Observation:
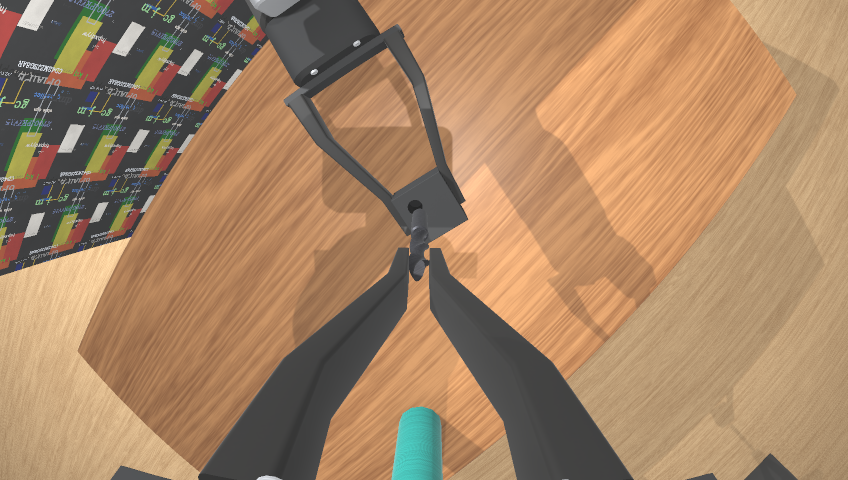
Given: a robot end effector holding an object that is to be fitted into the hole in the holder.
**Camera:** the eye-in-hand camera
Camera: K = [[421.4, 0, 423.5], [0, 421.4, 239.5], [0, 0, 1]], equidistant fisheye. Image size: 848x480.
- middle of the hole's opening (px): x=415, y=207
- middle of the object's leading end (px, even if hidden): x=419, y=215
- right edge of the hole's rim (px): x=422, y=207
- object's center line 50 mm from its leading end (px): x=419, y=239
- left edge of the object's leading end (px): x=413, y=215
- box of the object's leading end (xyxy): [413, 209, 425, 221]
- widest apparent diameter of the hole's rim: 15 px
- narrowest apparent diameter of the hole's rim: 15 px
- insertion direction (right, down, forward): [-0.01, -0.28, 0.96]
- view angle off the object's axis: 13°
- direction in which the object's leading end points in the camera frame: [-0.01, -0.28, 0.96]
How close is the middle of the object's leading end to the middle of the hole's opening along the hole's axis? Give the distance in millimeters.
Can't tell exactly when looking along the axis: roughly 8 to 36 mm. A side view would help.
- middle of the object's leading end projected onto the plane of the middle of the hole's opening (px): x=419, y=209
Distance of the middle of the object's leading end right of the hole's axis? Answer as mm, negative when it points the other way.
3.0
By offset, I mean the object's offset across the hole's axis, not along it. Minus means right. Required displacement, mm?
3.0 mm
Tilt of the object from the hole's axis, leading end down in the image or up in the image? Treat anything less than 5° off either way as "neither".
neither
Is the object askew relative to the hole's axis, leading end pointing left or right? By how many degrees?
0°
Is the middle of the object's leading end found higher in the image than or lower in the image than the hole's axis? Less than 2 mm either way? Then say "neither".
neither
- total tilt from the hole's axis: 0°
